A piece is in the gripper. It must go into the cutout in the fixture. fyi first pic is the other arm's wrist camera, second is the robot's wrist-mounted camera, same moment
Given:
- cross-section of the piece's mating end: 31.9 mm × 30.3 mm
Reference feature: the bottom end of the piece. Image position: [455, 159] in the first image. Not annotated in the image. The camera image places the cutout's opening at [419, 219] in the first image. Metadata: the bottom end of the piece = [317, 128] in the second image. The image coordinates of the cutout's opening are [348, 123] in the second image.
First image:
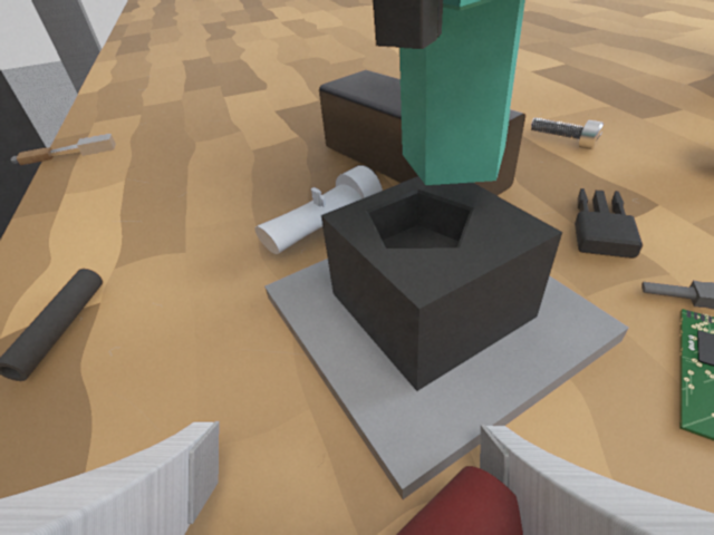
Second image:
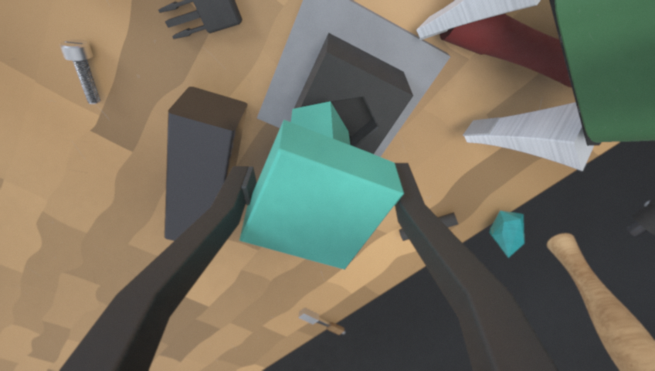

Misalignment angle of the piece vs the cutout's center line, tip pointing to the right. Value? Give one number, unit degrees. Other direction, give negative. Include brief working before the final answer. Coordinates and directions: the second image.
Tip at [317, 128]
50 mm back along its center line: [317, 187]
If it were straight, that would be at [310, 187]
The difference has a component of 6.4 px to the right
At about 2.4 px/mm, that's 6.4 / 2.4 = 2.7 mm
Its tail end leans asin(2.7 / 50) = 3° that way, so its tip points to the left
=> -3
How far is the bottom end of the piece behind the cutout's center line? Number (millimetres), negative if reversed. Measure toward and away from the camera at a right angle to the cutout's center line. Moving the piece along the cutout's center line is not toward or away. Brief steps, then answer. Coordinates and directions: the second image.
The second image: tip at [317, 128], cutout at [348, 123]
The first image: tip at [455, 159], cutout at [419, 219]
Let g be the gap along the axis, d the offset away from the second image's camera, and s the offset to the right in the second image
s ≈ -16.9 mm
In the second image it looks 2.0 mm out along the axis: 0.47 g + 0.88 d + 0.08 s = 2.0
In the first image it looks 18.5 mm out along the axis: 0.82 g + 0.25 d - 0.51 s = 18.5
Solving: g = 13.0 mm, d = -3.1 mm
=> -3.1
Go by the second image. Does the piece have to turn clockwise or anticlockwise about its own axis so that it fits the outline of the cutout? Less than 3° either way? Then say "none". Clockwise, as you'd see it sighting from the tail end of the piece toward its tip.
none
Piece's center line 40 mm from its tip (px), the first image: [463, 12]
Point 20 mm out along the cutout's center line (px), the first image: [421, 159]
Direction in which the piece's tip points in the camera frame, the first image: [0.11, 0.72, 0.68]
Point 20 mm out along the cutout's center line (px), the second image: [348, 141]
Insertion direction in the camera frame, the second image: [0.03, -0.62, 0.78]
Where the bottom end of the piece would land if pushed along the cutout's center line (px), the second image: [318, 117]
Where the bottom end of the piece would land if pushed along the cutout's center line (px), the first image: [452, 195]
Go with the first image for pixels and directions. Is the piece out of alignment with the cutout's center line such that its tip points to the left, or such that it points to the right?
Right
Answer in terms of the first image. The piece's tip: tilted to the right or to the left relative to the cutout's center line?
Right
